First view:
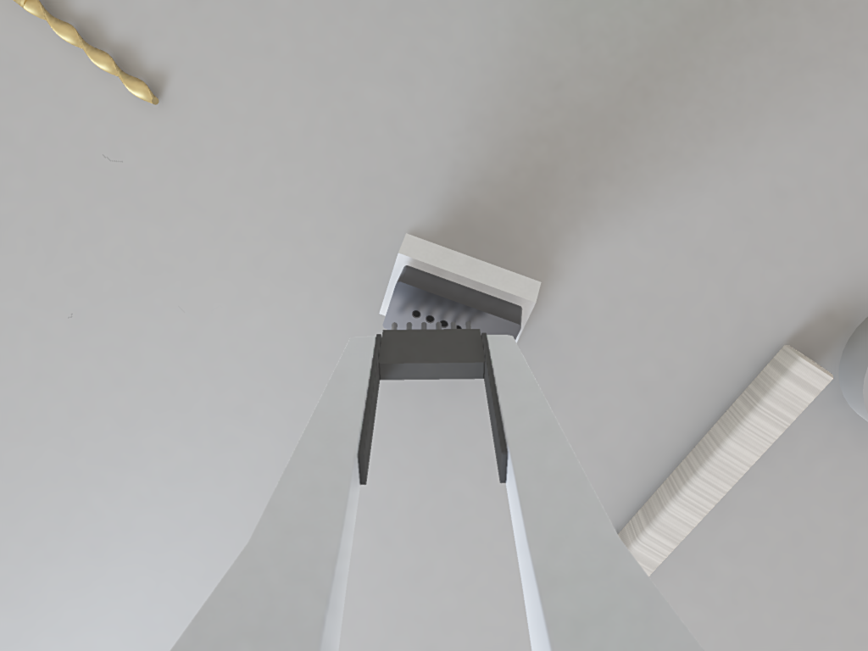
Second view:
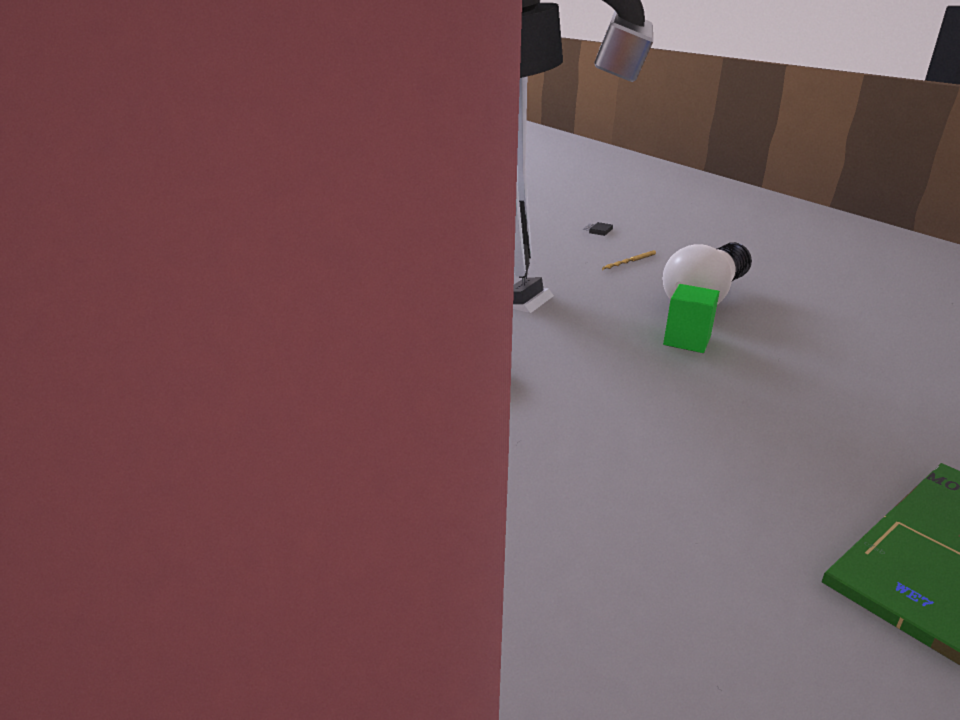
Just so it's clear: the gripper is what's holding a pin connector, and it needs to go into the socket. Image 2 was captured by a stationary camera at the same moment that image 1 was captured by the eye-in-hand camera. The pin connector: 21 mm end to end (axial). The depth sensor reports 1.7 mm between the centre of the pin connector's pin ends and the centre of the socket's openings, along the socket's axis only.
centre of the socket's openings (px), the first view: (450, 326)
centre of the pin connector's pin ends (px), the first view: (431, 324)
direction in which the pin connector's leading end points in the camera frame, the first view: [-0.01, -0.46, 0.89]
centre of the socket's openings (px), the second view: (523, 284)
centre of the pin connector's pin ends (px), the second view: (525, 279)
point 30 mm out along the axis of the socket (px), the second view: (516, 240)
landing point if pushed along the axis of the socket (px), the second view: (526, 282)
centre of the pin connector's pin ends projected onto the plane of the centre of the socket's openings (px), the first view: (432, 320)
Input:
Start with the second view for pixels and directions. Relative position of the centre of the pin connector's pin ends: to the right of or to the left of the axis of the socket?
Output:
right
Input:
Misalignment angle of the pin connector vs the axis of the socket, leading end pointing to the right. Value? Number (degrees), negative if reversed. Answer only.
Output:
-1.6
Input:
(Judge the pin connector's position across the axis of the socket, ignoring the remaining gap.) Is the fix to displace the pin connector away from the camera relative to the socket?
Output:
No
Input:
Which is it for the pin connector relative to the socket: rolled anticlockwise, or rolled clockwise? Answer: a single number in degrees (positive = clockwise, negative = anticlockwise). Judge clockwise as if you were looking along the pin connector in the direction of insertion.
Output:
-18.4
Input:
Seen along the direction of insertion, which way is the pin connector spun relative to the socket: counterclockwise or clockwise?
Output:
It's spun counterclockwise.
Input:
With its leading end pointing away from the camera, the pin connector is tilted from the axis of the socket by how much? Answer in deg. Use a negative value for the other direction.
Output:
10.1
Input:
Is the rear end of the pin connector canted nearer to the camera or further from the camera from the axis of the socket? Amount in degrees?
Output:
10.1° nearer
